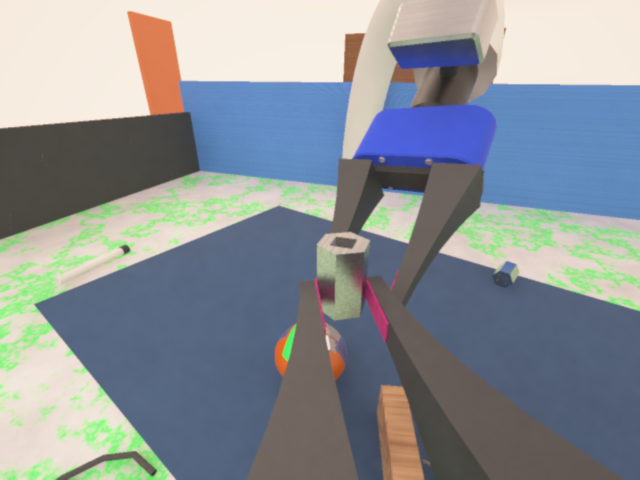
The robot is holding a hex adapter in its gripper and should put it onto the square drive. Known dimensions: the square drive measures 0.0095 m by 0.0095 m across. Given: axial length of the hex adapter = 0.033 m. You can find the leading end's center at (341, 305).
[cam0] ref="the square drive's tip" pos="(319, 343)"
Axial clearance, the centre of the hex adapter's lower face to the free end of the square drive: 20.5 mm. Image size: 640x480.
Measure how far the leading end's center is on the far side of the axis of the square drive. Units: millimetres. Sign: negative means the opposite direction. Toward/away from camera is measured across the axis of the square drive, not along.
4.5

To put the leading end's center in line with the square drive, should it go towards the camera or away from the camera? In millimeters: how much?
4.5 mm towards

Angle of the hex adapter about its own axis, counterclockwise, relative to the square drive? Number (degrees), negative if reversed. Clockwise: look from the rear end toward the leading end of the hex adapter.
-26

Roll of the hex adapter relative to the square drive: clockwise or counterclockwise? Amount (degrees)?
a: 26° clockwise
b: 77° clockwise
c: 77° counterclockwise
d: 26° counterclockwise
a

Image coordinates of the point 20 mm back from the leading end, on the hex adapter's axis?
(342, 269)

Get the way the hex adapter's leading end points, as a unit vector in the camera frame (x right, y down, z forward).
[0.00, 0.91, 0.42]

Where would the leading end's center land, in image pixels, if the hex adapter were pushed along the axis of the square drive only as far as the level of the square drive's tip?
(339, 337)
